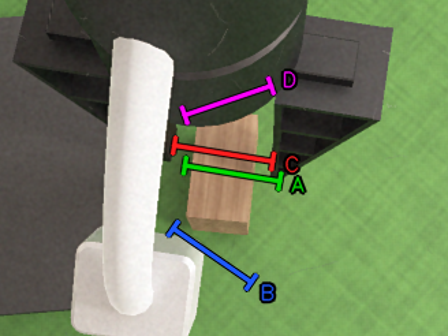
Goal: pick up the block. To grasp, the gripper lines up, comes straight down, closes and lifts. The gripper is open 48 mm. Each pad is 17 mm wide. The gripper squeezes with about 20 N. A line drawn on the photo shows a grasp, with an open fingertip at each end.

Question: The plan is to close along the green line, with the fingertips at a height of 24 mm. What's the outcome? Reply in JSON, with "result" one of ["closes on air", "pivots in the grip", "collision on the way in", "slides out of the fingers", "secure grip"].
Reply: {"result": "secure grip"}
